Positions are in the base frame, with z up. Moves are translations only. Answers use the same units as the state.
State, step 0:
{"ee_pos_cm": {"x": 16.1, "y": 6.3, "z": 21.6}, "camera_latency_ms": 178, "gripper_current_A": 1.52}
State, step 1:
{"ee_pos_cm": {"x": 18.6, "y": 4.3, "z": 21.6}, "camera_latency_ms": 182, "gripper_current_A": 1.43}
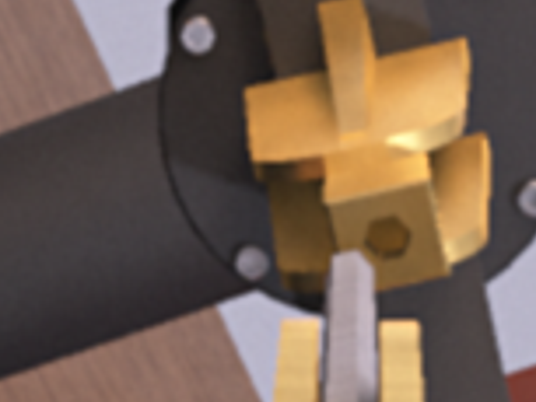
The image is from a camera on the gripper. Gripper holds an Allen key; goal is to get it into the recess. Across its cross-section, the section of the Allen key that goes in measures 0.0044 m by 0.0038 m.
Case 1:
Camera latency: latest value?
182 ms

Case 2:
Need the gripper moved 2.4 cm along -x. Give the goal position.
{"x": 16.2, "y": 4.3, "z": 21.6}
